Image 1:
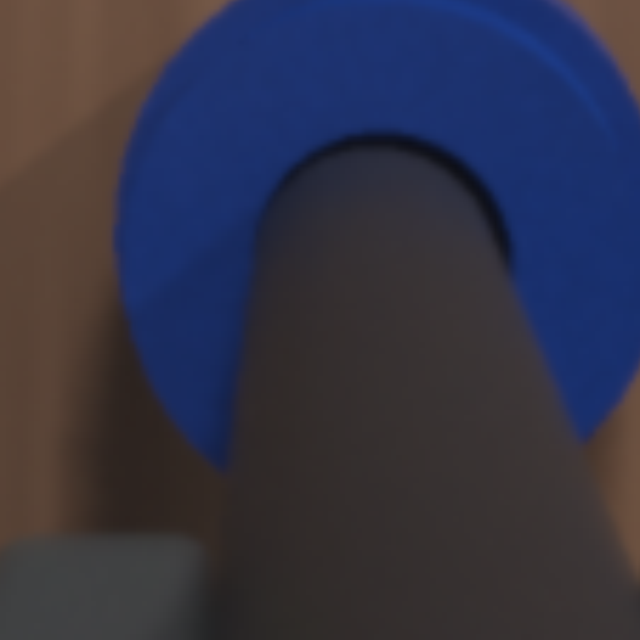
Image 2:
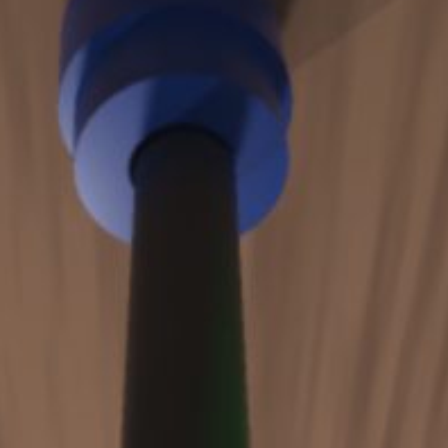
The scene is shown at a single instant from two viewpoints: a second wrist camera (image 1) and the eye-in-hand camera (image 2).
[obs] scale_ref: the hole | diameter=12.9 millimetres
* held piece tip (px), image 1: (374, 271)
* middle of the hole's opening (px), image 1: (382, 264)
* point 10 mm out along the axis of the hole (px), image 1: (374, 294)
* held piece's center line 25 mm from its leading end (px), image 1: (387, 366)
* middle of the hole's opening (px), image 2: (182, 168)
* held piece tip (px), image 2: (185, 176)
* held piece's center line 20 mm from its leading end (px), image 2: (185, 284)
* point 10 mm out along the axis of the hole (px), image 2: (187, 219)
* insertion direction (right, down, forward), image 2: [-0.06, -0.68, 0.73]
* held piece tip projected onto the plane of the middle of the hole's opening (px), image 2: (184, 167)
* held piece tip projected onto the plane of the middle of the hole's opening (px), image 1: (375, 266)
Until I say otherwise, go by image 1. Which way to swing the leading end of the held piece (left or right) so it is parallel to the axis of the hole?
right
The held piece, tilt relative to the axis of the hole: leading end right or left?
left
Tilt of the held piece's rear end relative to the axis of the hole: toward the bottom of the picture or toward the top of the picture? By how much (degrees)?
1 deg down
